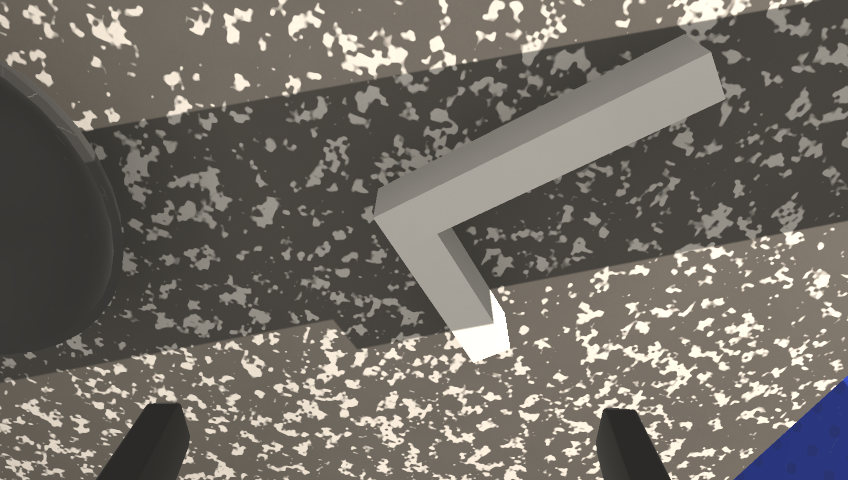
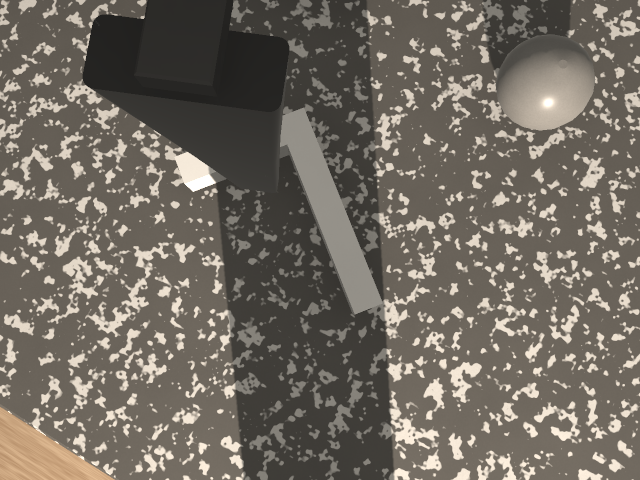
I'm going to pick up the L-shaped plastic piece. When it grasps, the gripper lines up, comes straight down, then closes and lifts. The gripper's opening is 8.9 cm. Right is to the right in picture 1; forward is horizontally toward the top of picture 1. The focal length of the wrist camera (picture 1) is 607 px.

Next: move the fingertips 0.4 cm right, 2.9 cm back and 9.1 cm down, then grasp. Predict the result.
It's held firmly, and lifts cleanly.

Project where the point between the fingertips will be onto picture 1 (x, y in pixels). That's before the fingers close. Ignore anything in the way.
[419, 283]

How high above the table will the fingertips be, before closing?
0.8 cm
